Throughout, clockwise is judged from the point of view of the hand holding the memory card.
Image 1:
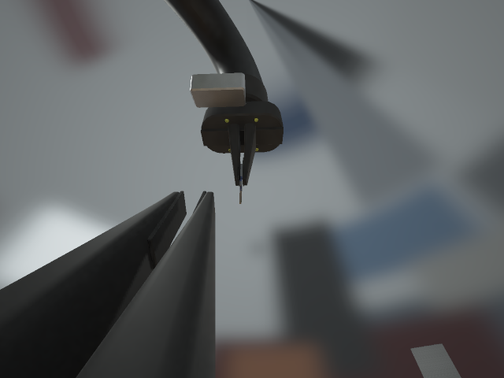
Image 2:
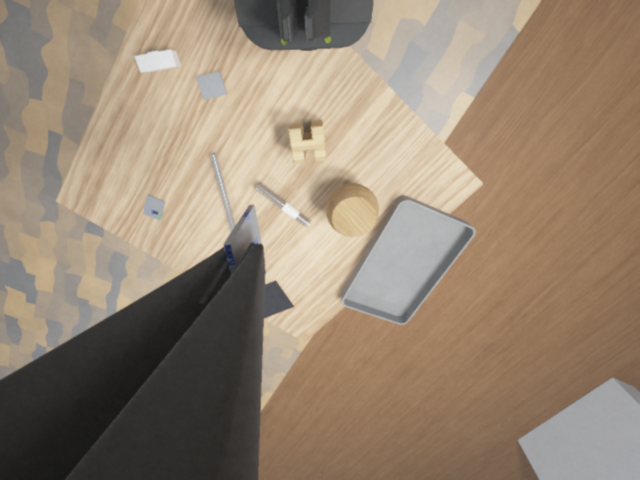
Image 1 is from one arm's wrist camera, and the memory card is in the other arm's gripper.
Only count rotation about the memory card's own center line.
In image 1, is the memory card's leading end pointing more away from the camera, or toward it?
Toward
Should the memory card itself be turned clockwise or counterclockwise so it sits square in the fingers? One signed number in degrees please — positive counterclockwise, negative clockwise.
-5
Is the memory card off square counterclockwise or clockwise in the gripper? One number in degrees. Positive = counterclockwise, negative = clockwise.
5
